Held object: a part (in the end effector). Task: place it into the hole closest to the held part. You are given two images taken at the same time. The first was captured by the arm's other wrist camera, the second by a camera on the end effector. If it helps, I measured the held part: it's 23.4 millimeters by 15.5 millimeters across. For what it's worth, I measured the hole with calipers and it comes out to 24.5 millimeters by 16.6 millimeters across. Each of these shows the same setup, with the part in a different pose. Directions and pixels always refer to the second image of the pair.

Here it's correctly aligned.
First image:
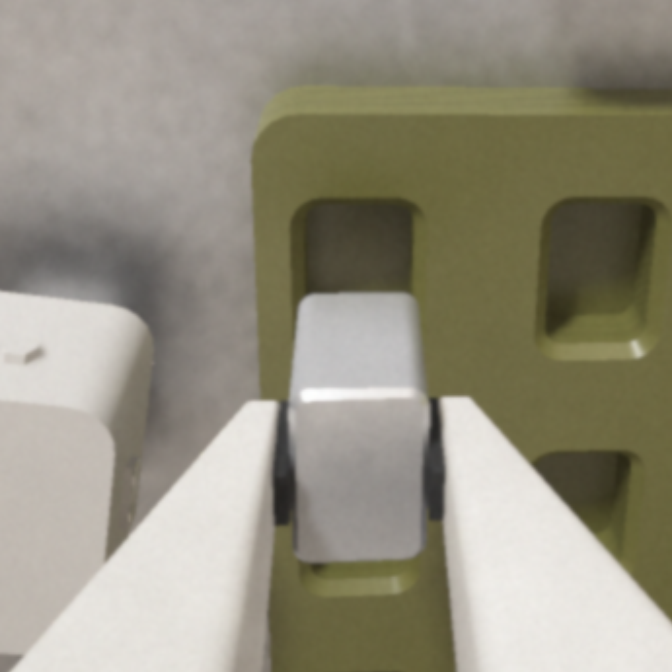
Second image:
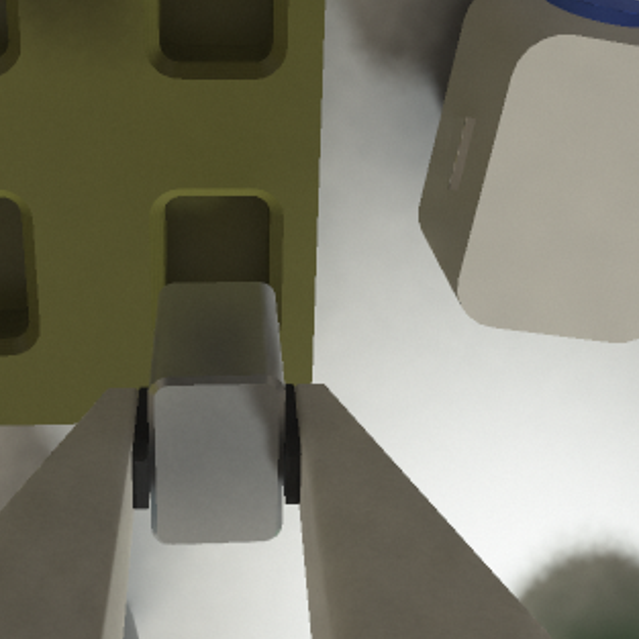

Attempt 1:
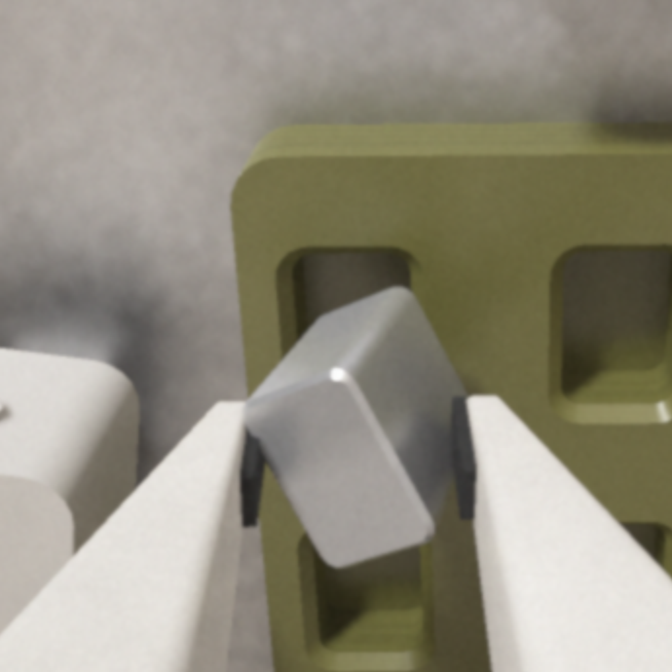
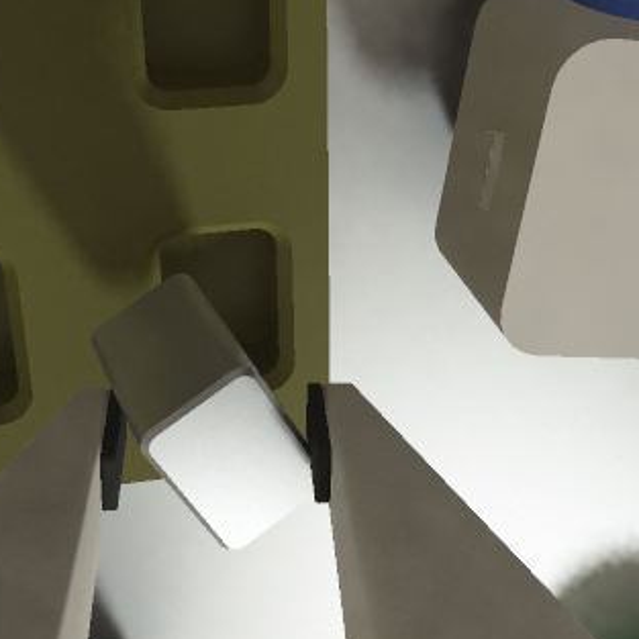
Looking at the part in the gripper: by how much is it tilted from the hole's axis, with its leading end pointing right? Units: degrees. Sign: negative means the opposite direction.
-13.2
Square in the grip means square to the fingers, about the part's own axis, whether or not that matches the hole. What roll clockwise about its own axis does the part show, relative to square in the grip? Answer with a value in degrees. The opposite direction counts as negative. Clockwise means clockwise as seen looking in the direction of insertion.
-29.3
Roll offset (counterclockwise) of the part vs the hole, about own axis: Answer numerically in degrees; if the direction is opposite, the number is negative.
27.1
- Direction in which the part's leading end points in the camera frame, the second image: [-0.42, -0.39, 0.82]

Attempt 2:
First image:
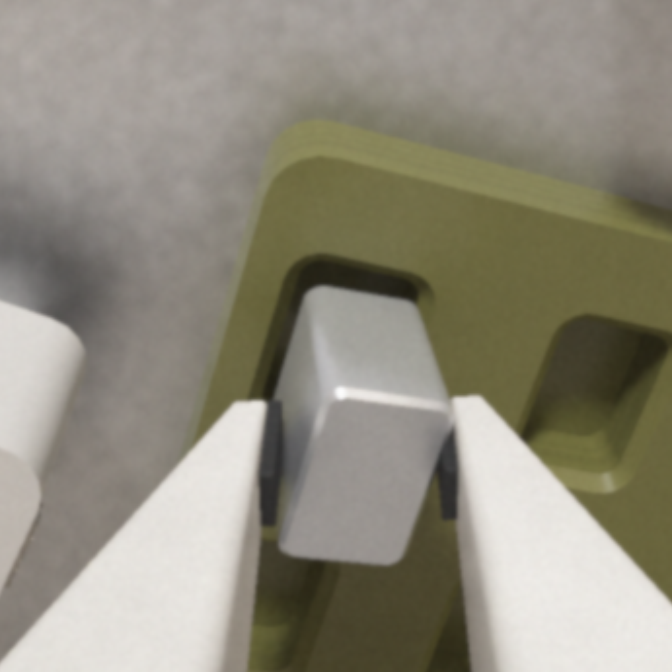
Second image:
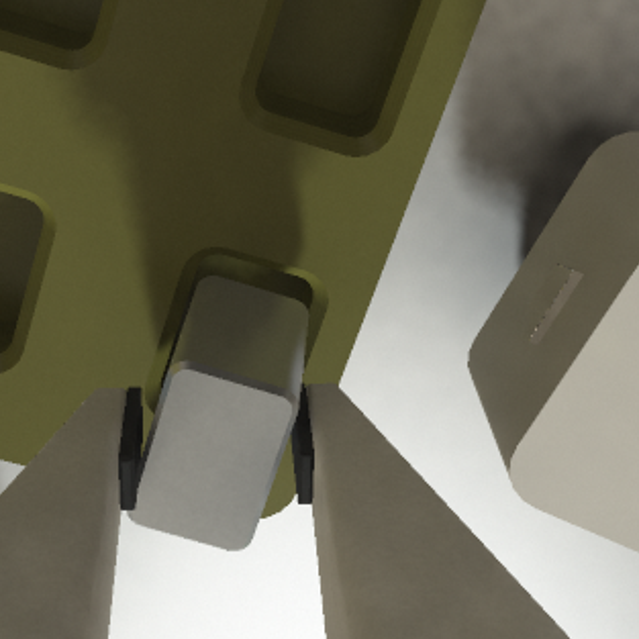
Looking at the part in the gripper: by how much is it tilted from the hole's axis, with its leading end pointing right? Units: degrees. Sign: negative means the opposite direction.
3.8
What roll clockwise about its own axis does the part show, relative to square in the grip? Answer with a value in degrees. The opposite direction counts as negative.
15.9
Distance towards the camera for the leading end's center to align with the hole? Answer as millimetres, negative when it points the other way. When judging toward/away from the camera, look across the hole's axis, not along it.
0.0
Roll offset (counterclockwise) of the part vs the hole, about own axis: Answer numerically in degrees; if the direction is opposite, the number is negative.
0.7
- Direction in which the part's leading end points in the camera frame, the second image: [0.02, -0.33, 0.94]

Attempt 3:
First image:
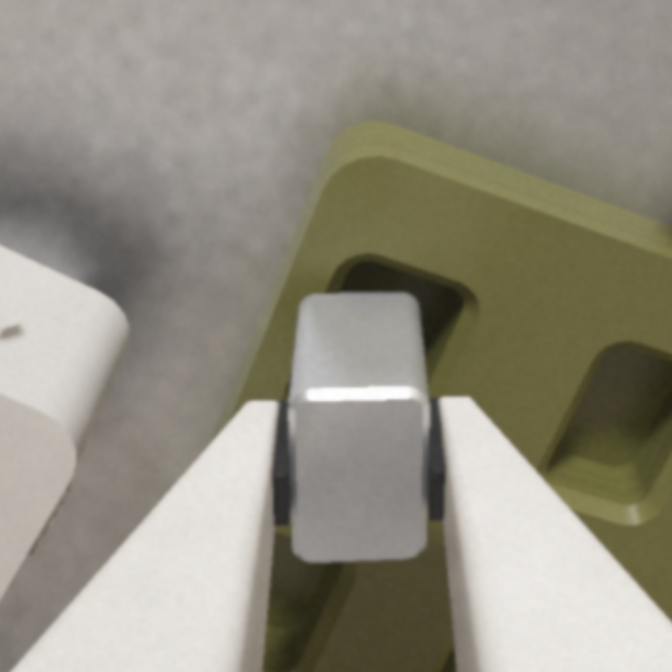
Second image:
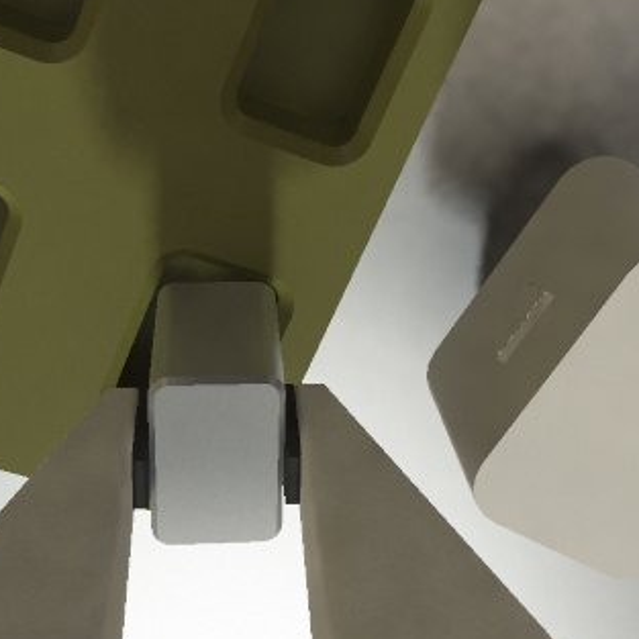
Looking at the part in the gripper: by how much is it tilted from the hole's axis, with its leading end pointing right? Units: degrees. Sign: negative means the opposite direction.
0.0
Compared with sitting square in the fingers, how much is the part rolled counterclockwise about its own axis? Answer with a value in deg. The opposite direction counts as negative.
0.0
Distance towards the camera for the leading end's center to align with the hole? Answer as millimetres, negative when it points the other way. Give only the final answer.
-0.5
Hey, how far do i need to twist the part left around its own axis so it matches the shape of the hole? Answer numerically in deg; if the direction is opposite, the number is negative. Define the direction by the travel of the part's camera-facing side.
-21.0
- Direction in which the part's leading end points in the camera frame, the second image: [-0.10, -0.37, 0.92]

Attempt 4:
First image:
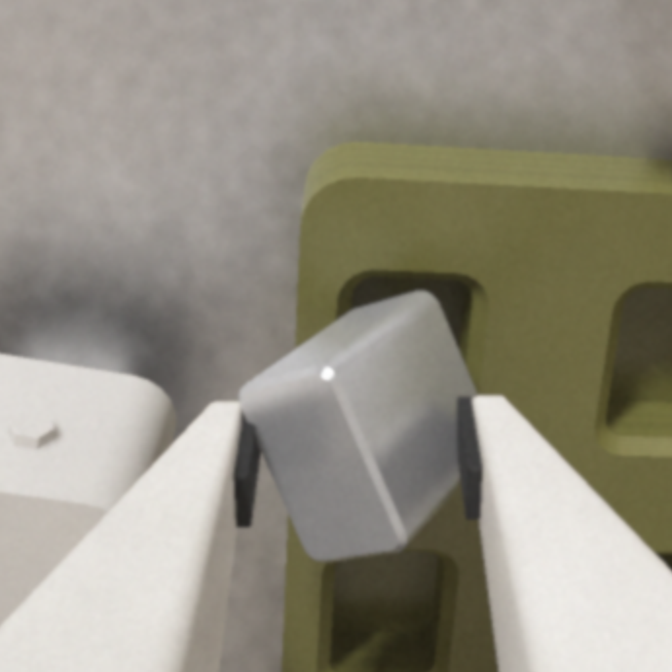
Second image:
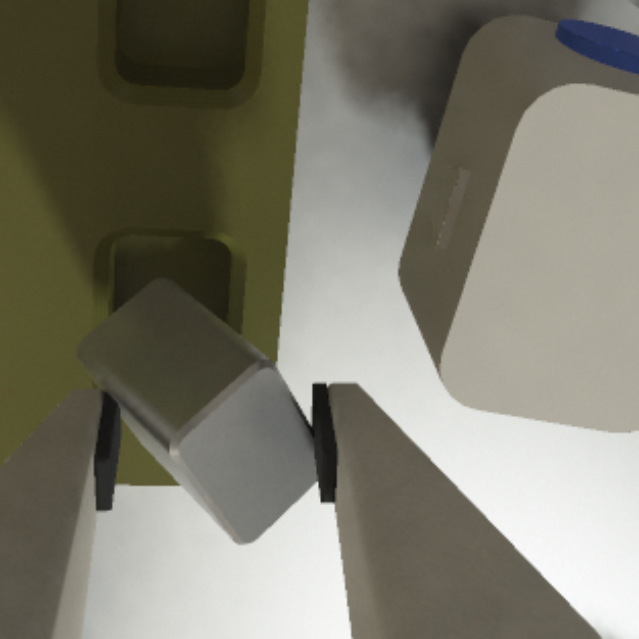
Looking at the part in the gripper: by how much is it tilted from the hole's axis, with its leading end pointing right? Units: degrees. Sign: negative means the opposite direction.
-32.1
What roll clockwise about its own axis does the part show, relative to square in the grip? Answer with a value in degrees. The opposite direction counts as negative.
-27.1
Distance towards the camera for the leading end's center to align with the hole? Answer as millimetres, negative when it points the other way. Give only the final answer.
2.1
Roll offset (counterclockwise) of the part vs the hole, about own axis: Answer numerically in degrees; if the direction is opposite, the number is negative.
31.1
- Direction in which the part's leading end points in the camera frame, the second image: [-0.61, -0.35, 0.71]
